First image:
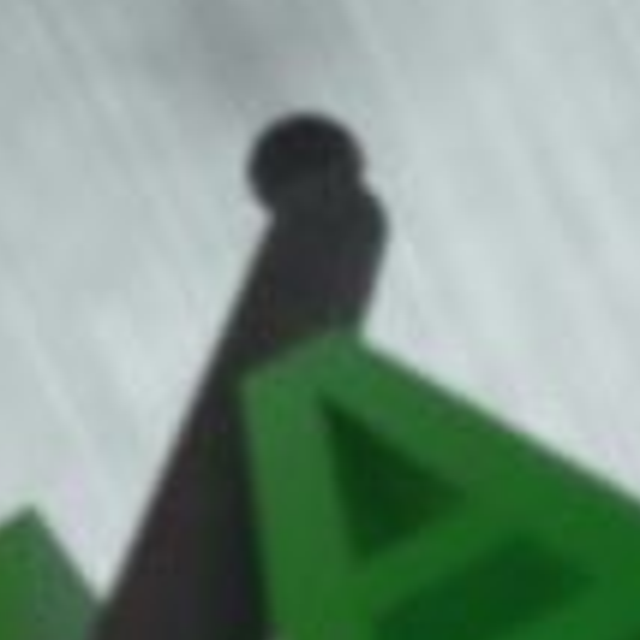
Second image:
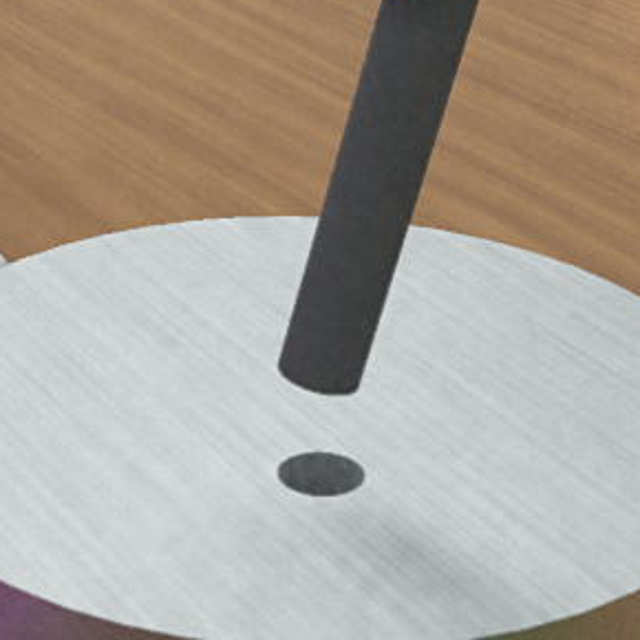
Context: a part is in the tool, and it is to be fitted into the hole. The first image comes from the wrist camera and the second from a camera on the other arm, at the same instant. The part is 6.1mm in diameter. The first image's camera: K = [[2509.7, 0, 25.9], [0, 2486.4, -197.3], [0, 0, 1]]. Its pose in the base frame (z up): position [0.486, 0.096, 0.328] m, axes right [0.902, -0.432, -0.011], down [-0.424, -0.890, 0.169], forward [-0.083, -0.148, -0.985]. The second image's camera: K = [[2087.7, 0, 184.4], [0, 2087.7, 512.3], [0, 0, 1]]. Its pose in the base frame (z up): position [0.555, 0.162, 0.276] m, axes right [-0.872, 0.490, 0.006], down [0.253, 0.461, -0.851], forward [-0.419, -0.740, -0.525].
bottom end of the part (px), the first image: (330, 227)
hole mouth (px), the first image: (305, 170)
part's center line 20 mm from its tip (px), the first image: (275, 381)
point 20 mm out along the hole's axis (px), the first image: (348, 304)
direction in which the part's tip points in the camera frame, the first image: [0.24, -0.18, 0.96]
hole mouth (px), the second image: (321, 473)
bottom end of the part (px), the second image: (318, 375)
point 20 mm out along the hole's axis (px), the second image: (332, 223)
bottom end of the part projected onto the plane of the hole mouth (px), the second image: (314, 471)
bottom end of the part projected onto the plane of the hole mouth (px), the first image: (314, 177)

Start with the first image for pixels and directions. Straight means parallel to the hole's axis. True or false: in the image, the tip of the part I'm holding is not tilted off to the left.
True

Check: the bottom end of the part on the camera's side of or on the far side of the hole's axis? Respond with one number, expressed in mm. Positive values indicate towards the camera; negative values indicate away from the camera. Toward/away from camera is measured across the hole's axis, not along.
-0.6
